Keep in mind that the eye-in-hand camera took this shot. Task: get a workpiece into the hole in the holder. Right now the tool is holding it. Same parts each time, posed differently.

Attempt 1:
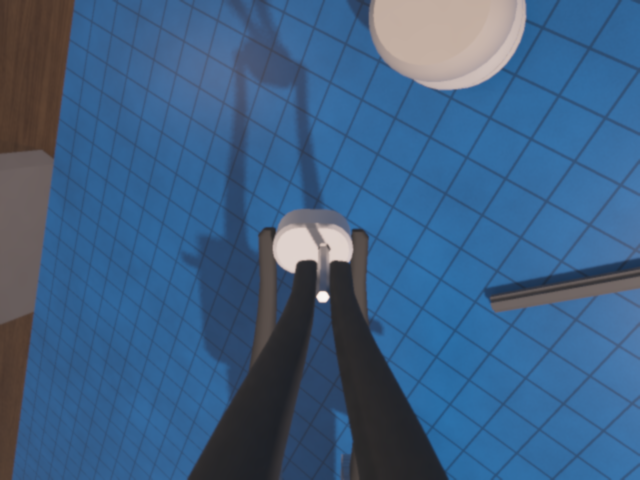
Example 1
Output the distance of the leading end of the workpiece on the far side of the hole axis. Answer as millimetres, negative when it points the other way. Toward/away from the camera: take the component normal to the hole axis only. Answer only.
0
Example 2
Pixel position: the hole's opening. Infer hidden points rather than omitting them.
(324, 249)
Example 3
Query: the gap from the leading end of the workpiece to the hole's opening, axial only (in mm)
1

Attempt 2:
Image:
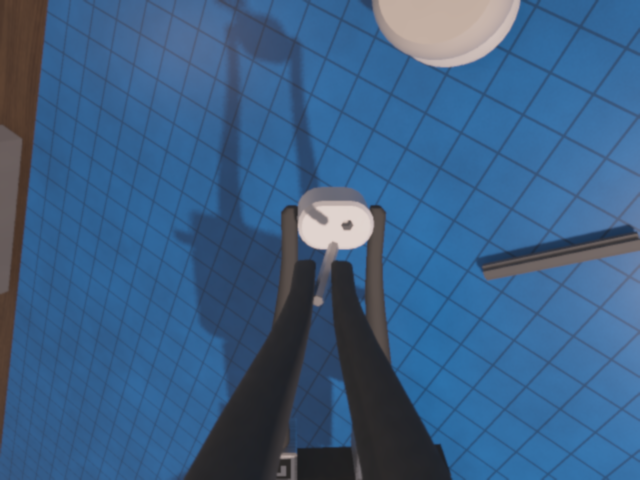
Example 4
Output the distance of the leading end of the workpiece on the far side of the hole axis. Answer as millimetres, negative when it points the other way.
+1
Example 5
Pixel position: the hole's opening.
(347, 225)
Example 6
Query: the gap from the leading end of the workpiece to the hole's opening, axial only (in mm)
11

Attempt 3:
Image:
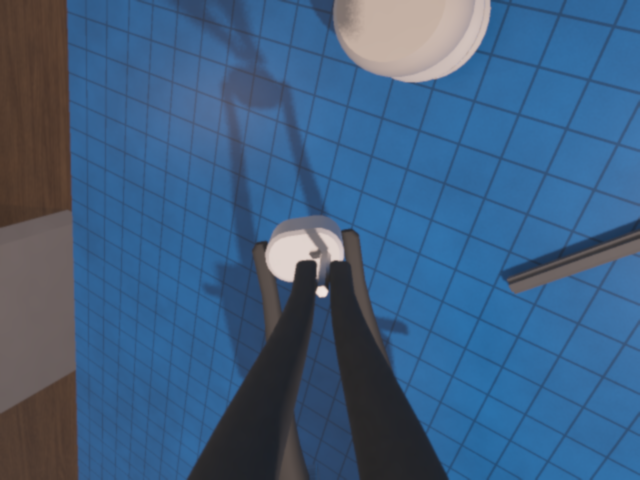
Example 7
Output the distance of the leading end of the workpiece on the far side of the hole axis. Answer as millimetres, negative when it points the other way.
-1
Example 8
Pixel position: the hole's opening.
(315, 253)
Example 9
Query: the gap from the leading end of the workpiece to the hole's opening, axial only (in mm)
3
